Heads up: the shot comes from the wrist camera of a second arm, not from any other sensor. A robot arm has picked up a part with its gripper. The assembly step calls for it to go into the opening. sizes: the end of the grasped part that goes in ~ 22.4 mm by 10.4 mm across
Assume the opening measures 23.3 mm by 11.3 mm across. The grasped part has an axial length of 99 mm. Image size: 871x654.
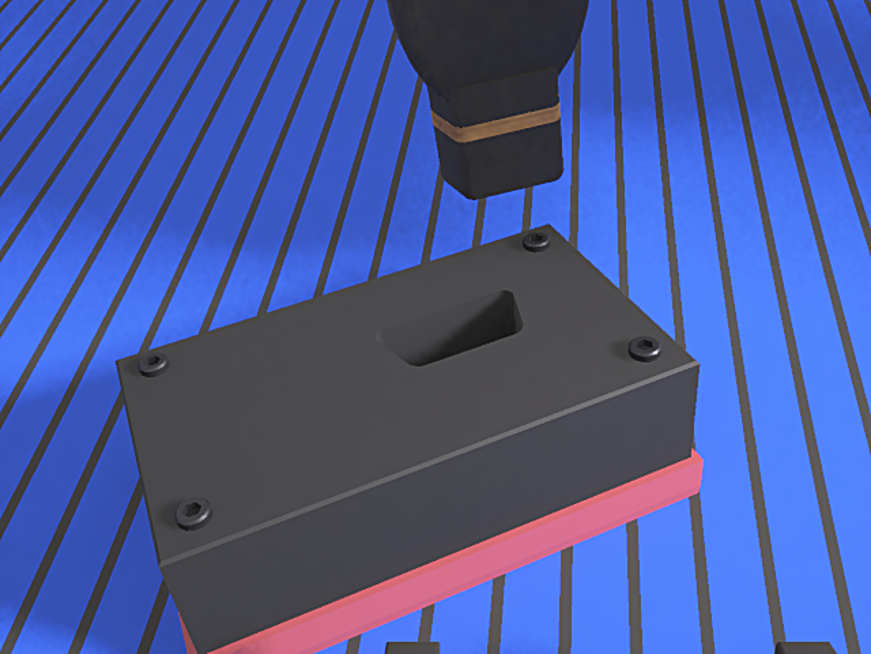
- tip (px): (508, 177)
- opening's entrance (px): (455, 329)
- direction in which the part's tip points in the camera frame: [0.15, 0.78, 0.61]
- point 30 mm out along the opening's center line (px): (435, 150)
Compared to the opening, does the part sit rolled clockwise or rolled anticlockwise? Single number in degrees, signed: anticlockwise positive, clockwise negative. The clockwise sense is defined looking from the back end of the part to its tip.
-11
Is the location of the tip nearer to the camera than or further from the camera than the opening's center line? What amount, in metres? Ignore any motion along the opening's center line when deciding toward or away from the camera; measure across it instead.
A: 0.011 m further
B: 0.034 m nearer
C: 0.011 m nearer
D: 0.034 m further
D
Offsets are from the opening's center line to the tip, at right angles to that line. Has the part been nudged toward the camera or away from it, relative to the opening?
Away from it
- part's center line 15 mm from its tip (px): (499, 98)
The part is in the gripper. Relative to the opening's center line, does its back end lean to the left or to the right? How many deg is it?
3 deg left
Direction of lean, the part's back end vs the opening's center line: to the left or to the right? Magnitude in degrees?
3 deg left
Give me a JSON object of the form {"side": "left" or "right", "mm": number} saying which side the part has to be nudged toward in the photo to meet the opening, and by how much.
{"side": "left", "mm": 11}
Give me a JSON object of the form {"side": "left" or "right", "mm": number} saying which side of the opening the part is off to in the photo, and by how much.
{"side": "right", "mm": 11}
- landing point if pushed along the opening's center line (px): (510, 209)
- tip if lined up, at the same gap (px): (451, 294)
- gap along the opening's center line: 0.007 m
